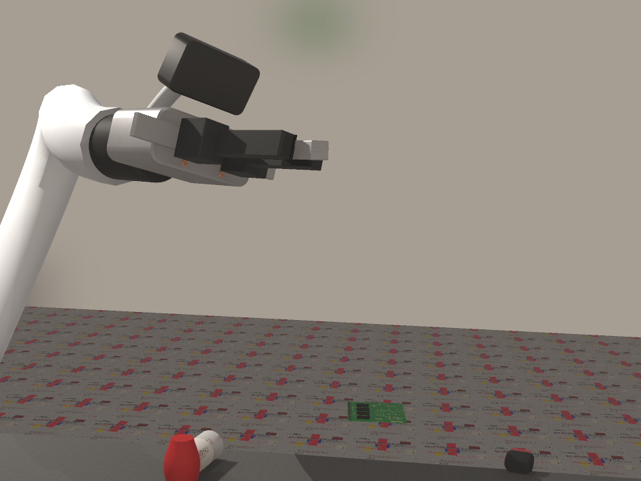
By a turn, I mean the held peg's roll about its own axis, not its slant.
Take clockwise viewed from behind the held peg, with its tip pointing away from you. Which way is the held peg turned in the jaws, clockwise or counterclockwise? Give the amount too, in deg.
13 deg clockwise
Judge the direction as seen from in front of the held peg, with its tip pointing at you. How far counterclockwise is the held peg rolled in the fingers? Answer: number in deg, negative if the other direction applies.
13
